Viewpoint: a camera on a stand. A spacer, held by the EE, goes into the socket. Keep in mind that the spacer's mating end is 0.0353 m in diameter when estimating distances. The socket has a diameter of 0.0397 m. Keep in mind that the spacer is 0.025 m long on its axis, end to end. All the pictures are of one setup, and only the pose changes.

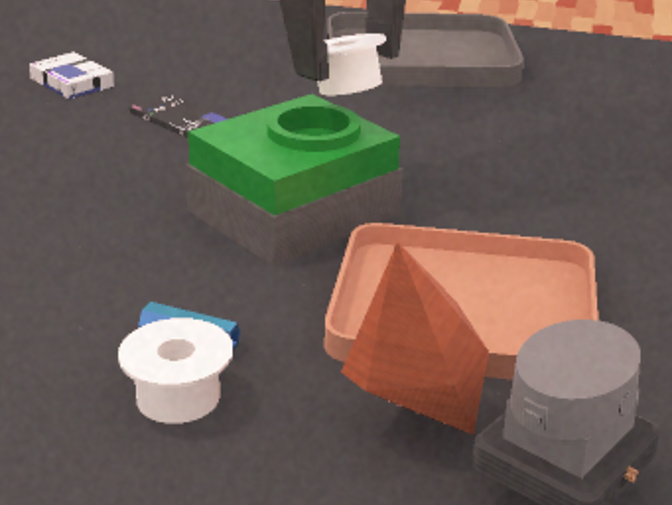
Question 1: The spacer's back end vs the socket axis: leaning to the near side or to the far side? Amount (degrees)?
far side, 11°
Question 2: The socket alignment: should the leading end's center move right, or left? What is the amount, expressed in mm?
left, 20.0 mm
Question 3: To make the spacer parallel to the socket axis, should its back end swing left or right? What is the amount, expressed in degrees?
right, 11°
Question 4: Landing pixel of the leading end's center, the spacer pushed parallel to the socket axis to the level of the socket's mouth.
[350, 105]
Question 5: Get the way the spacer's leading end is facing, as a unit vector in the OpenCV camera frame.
[0.16, 0.95, 0.27]
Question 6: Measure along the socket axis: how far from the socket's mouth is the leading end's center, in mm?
11.2 mm

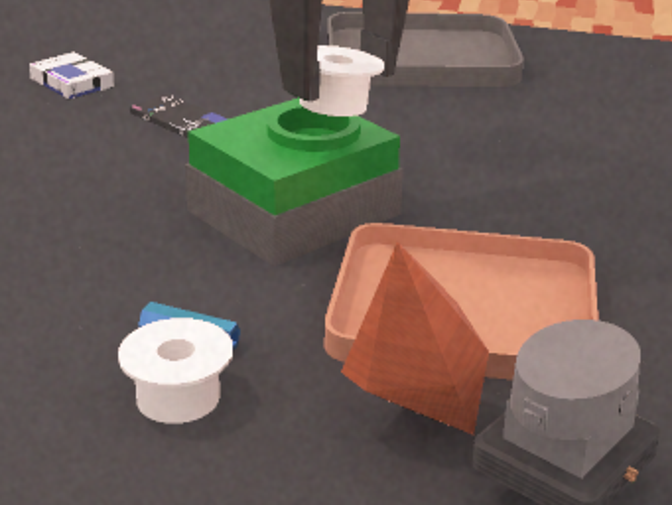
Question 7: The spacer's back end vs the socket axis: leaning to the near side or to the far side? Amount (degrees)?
far side, 5°
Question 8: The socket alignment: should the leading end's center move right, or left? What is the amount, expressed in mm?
left, 10.1 mm
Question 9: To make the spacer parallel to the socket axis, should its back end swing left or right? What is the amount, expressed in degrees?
left, 5°
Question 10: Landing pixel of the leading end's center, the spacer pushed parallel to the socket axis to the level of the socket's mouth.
[332, 137]
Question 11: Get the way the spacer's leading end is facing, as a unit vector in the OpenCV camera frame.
[-0.13, 0.92, 0.36]
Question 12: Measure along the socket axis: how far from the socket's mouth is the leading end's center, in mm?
18.5 mm

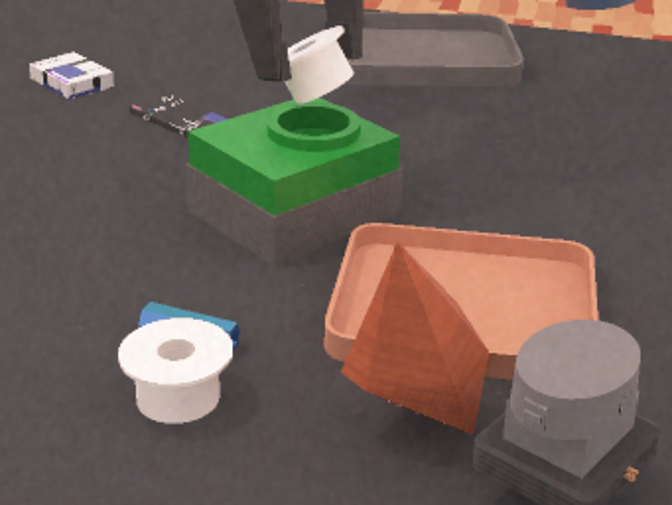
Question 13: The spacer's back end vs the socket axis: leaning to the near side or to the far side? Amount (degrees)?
far side, 10°
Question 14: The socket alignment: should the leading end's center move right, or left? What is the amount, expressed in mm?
left, 5.7 mm
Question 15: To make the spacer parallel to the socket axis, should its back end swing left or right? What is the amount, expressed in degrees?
right, 29°
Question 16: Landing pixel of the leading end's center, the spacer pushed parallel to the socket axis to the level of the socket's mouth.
[324, 116]
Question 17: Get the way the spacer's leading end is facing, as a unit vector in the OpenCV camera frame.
[0.45, 0.85, 0.28]
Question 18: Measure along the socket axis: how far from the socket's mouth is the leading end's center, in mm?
17.1 mm

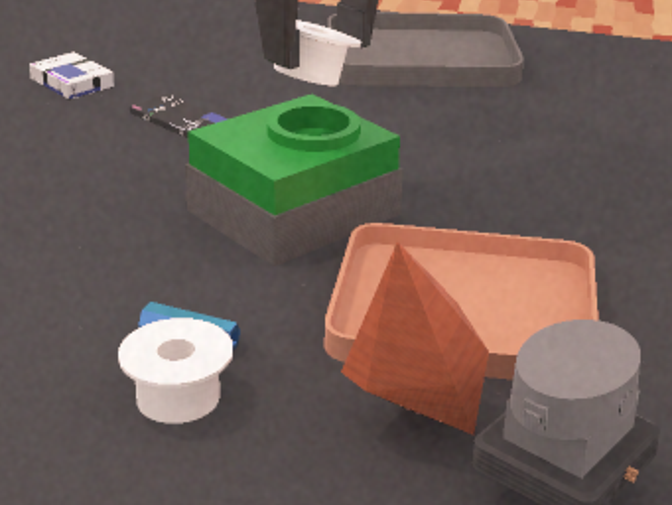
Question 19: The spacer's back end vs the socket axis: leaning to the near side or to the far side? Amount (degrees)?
far side, 13°
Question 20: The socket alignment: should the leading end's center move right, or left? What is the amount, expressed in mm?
right, 4.5 mm
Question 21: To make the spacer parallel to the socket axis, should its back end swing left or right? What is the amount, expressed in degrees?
left, 14°
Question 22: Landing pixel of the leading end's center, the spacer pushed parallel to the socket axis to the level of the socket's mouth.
[305, 123]
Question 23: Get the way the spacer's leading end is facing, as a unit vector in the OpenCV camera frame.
[-0.27, 0.94, 0.21]
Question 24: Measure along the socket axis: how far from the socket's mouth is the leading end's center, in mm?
27.7 mm
